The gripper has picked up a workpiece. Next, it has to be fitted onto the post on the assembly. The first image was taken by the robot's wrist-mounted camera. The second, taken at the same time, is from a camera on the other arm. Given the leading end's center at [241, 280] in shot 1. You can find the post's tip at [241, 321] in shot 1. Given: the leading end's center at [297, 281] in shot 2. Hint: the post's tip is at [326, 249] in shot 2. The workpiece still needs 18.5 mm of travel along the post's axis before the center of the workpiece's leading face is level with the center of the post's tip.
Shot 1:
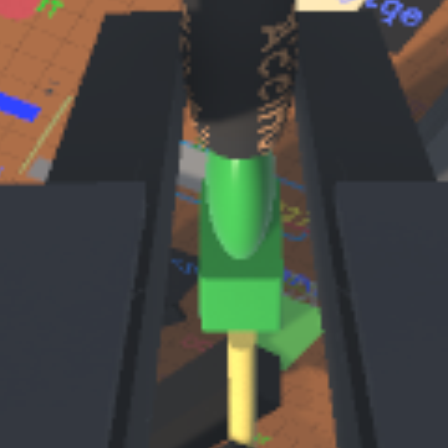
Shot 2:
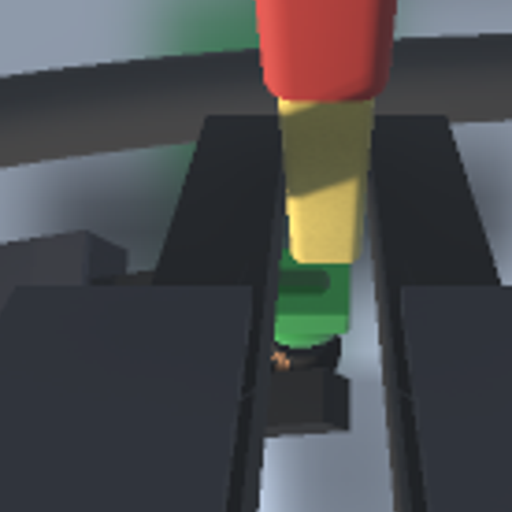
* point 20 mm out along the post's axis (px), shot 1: [240, 247]
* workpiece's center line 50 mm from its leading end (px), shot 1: [239, 45]
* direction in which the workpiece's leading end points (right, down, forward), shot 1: [0.02, 0.76, 0.65]
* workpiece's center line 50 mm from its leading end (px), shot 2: [302, 346]
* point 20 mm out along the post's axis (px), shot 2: [326, 283]
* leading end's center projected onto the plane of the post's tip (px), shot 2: [294, 249]
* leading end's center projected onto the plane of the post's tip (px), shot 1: [241, 348]
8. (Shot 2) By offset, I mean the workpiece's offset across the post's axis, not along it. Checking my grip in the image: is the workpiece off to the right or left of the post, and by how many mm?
Left, 5.0 mm
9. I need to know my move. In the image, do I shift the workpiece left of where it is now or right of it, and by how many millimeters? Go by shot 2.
Right of it, 5.0 mm
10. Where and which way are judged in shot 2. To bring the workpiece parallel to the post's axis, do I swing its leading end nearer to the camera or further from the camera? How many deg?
0.0°
